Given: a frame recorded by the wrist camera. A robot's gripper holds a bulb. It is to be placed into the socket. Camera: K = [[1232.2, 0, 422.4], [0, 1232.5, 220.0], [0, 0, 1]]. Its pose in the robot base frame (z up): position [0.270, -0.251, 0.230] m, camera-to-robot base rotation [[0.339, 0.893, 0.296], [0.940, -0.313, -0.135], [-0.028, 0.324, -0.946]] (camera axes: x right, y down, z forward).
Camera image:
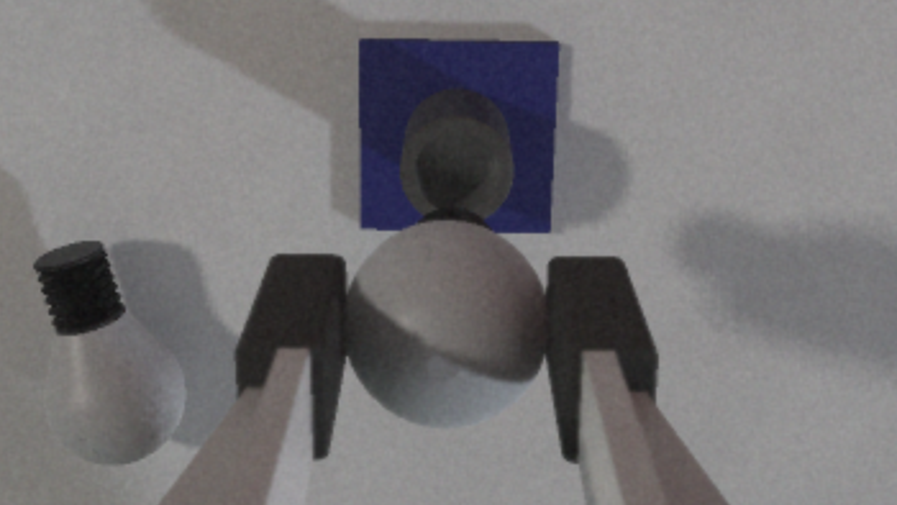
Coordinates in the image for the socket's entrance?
(456, 172)
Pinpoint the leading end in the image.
(451, 247)
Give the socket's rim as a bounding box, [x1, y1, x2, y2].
[414, 132, 498, 212]
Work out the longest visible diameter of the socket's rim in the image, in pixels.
84 px
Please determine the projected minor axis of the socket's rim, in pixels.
80 px
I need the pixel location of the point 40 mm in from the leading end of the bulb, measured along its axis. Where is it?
(444, 353)
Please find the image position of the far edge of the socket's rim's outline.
(456, 212)
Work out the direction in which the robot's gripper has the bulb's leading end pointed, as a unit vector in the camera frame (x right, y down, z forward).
[0.05, -0.31, 0.95]
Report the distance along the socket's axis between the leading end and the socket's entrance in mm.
26 mm
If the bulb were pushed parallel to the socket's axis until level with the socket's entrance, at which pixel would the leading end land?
(452, 196)
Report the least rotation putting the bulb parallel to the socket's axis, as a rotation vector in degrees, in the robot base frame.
[-1, 1, 0]
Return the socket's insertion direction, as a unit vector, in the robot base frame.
[0.00, 0.00, -1.00]
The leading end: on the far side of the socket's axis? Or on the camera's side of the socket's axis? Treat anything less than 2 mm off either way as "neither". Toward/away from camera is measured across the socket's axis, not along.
Far side
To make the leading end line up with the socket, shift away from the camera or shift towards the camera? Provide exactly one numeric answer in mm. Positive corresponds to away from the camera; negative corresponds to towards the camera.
-4
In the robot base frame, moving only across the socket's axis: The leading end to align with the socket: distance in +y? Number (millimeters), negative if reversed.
2
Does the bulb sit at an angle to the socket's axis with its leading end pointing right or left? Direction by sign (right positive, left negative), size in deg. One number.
1
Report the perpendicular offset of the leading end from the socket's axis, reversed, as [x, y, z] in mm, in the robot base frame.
[-3.8, 2.1, 0.0]
